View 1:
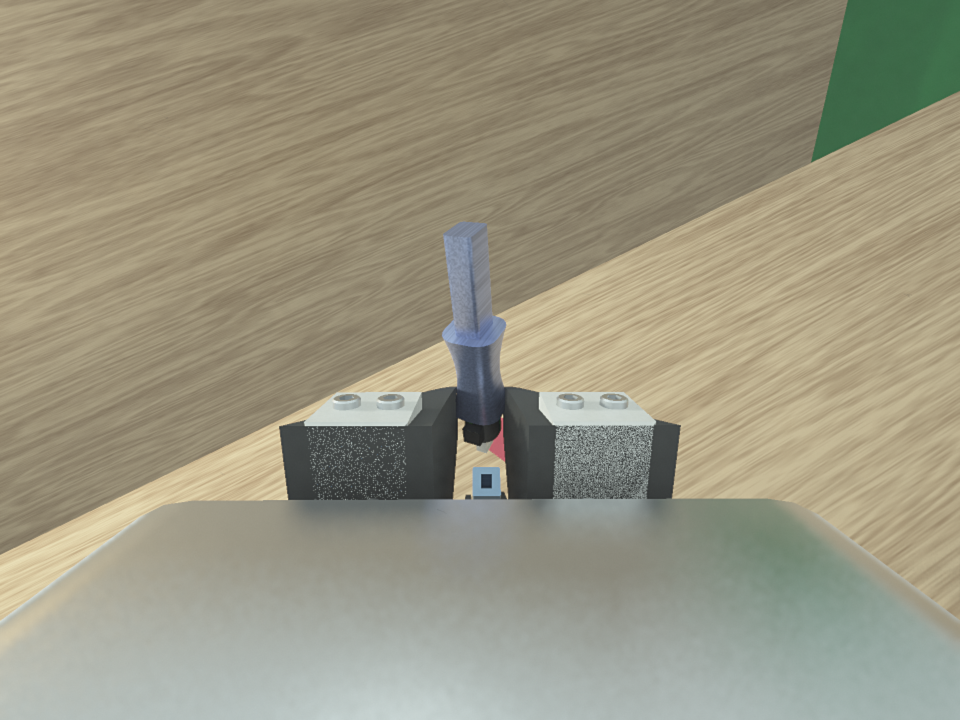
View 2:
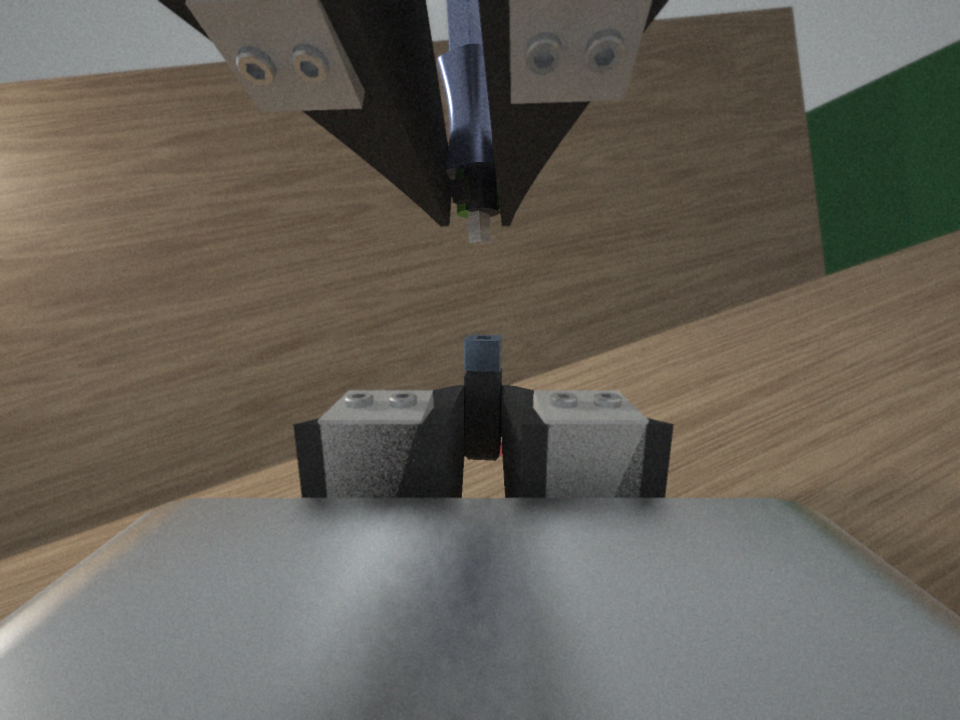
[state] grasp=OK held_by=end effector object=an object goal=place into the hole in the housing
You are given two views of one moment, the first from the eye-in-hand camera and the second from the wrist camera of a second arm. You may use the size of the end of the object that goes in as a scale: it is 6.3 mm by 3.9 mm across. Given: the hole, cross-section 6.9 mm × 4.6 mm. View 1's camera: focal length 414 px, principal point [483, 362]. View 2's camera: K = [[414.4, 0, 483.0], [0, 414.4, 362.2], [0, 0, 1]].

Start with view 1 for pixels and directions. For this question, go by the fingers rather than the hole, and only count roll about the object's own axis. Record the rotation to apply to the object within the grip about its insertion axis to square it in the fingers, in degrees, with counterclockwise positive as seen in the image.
+24°

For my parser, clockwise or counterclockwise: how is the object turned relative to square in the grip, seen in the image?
clockwise

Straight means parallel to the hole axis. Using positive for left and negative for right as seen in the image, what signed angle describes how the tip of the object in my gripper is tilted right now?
-4°

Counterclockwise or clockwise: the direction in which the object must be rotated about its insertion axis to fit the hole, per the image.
counterclockwise

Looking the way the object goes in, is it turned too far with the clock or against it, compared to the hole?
With it

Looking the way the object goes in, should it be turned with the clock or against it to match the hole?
Against it

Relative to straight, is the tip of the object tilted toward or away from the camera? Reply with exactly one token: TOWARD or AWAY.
TOWARD

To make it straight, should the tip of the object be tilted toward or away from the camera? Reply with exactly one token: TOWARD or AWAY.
AWAY

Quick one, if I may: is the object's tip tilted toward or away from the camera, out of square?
Toward

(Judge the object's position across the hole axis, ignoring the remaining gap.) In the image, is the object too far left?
Yes

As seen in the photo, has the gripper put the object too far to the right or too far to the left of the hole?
It has put it too far to the left.

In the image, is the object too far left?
Yes

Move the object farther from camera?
Yes

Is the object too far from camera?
No

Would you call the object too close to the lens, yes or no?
Yes
